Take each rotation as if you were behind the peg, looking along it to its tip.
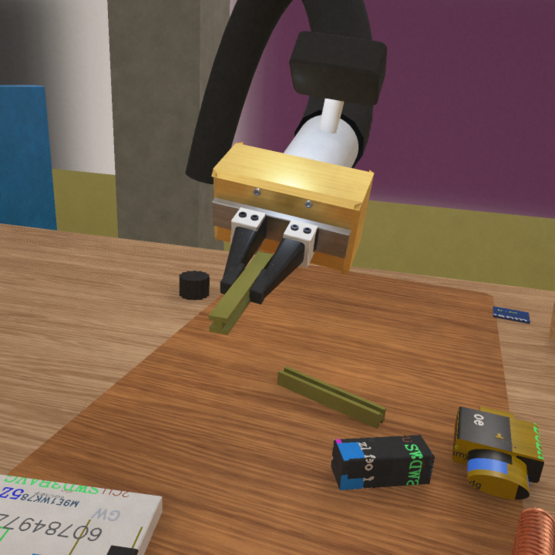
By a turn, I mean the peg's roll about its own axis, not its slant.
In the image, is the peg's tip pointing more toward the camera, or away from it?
toward
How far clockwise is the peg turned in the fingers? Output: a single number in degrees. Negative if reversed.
6.5
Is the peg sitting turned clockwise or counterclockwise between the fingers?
clockwise
